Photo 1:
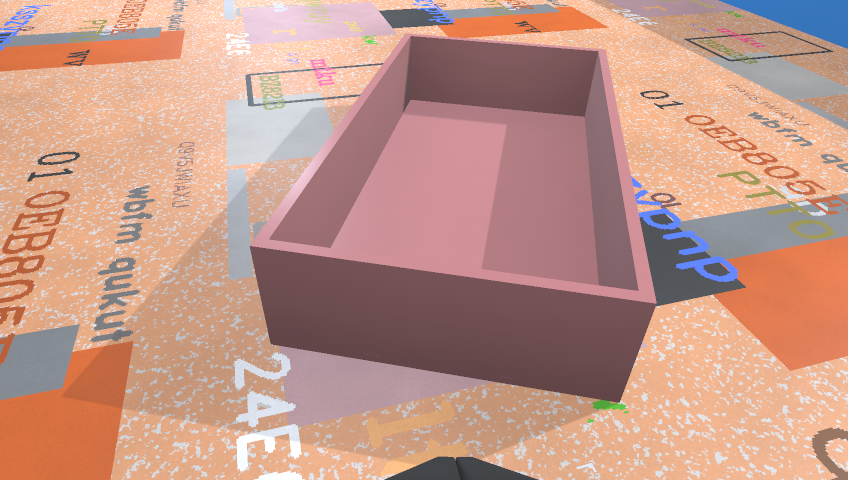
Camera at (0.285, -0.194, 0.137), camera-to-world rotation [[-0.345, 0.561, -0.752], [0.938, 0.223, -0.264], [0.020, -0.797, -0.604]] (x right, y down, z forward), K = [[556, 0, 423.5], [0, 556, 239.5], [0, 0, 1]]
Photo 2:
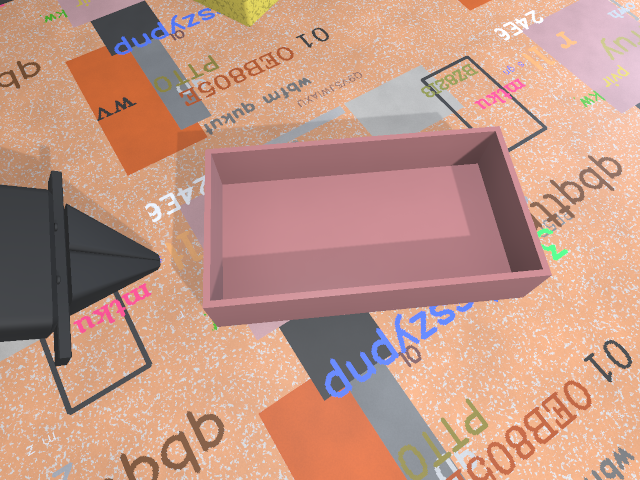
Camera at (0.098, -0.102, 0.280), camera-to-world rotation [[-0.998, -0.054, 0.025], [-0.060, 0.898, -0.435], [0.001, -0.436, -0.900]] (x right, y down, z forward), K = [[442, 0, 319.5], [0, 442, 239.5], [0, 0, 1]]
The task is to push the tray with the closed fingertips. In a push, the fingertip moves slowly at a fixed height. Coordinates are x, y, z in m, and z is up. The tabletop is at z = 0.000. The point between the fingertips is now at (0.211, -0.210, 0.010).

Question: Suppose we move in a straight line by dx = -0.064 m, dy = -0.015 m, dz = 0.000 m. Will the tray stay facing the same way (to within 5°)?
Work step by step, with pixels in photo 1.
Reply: The push goes from (454, 466) to (470, 288).
In photo 1, it goes mostly up.
The center of mass is at (477, 174). Projected to the push's height, it's at (477, 180).
The push's line passes through the center of mass.
Pushing up, through the center of mass, slides it with almost no turn.
Answer: Yes
